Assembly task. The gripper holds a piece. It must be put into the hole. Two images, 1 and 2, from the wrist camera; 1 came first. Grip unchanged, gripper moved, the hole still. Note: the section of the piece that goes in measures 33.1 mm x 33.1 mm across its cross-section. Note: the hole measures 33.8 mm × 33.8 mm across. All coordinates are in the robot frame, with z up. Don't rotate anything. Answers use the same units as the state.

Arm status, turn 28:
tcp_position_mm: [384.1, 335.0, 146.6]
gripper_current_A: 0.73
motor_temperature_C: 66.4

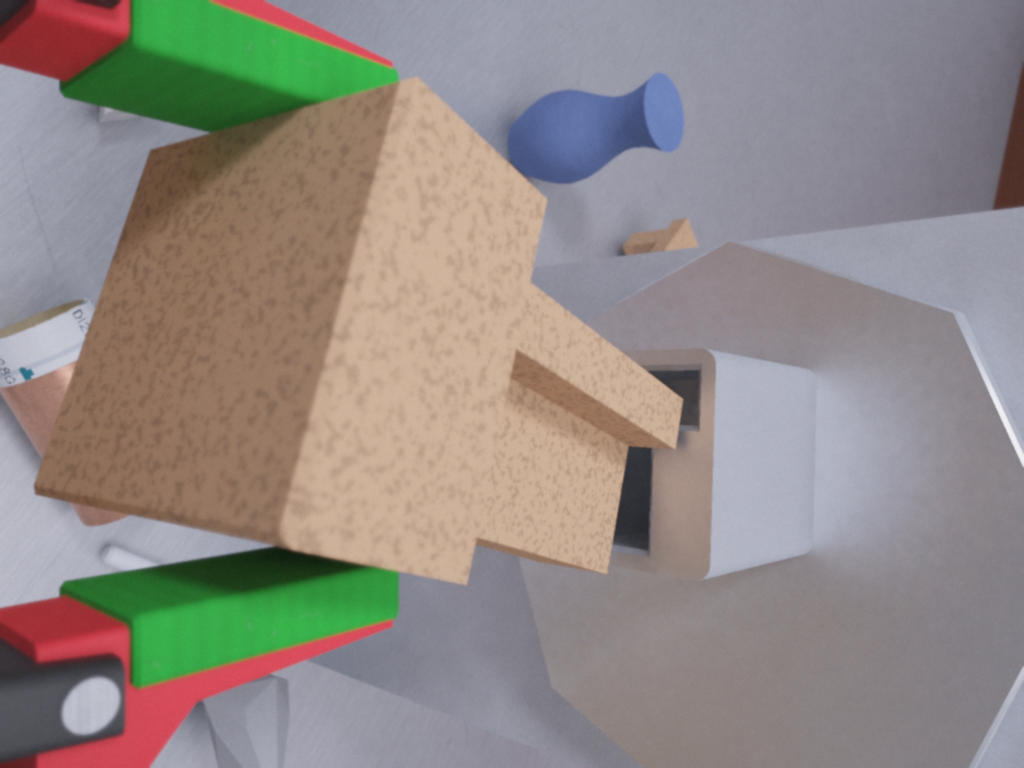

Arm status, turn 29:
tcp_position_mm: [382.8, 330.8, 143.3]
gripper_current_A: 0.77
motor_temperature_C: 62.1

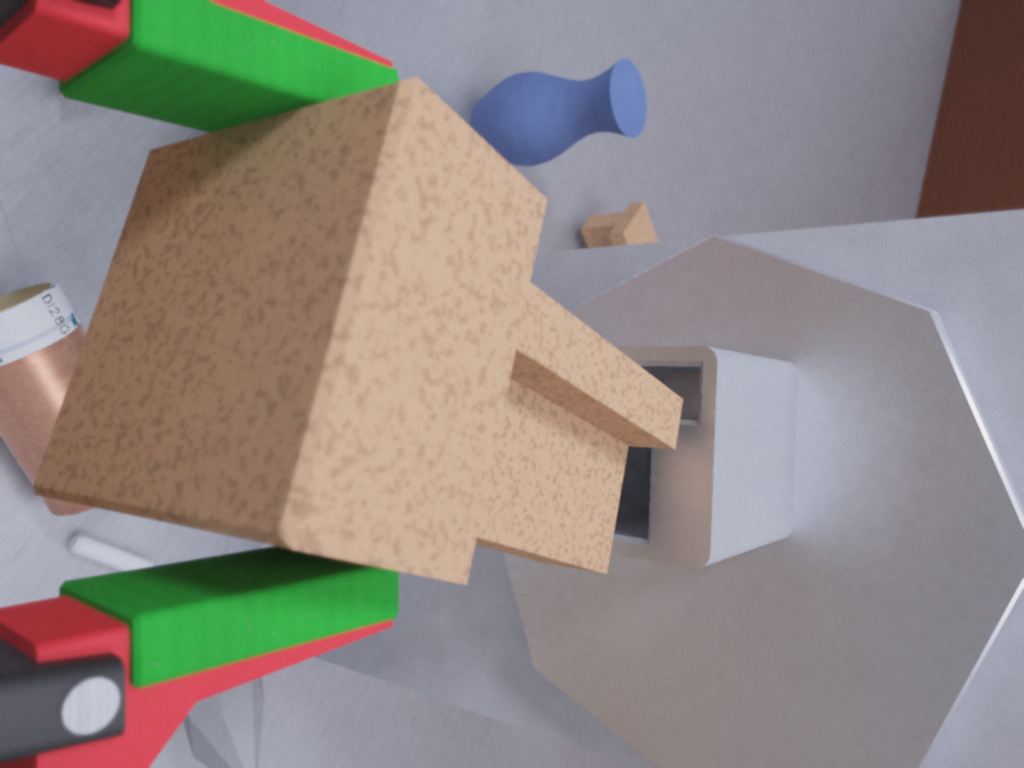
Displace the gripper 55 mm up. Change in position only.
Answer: [0.0, 0.0, 55.0]
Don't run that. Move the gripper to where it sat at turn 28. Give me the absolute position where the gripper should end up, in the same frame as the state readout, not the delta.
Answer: [384.1, 335.0, 146.6]
